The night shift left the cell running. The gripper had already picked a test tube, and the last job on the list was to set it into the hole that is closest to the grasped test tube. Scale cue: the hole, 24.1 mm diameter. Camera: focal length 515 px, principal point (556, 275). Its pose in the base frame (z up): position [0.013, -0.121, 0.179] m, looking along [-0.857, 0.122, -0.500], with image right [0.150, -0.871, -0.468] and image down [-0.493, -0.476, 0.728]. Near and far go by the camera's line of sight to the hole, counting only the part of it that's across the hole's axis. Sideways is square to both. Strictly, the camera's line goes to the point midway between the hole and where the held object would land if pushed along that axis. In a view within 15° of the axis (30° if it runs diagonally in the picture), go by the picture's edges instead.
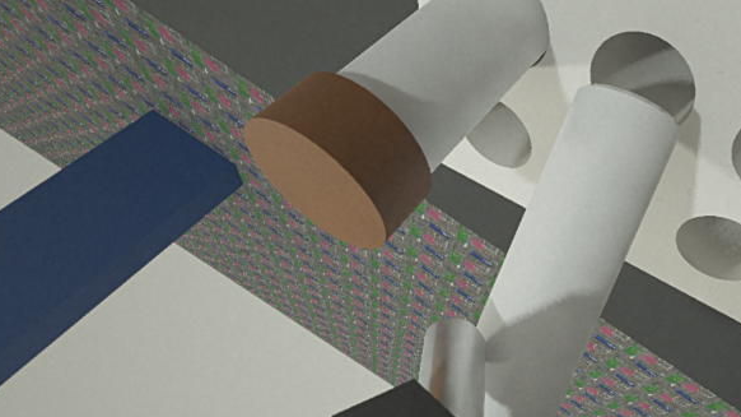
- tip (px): (629, 109)
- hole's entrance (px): (640, 86)
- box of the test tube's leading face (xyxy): [583, 83, 677, 132]
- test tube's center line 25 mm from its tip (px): (580, 222)
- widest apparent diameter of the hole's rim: 113 px
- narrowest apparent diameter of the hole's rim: 95 px
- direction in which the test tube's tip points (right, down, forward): [0.40, -0.92, -0.06]
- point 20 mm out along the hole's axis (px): (600, 143)
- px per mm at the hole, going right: 4.7
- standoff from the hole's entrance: 8.6 mm
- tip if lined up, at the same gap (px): (624, 109)
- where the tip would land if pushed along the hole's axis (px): (646, 86)
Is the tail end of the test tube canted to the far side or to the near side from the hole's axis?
far side
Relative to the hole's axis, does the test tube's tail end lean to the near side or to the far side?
far side
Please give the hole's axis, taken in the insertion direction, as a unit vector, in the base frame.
[0.00, 0.00, -1.00]
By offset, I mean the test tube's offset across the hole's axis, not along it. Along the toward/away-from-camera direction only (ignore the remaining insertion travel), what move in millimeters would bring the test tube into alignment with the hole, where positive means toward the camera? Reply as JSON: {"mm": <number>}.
{"mm": -1.0}
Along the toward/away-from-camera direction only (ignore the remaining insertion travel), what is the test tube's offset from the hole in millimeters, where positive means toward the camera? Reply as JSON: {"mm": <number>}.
{"mm": 1.0}
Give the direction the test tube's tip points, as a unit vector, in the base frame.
[0.56, 0.08, -0.82]
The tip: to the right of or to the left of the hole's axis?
right
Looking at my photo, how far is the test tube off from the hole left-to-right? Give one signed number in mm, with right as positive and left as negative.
+0.9 mm
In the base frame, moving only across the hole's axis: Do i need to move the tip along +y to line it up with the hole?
yes
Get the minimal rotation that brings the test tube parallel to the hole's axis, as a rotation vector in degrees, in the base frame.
[-5, 34, 0]
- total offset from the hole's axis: 1.3 mm
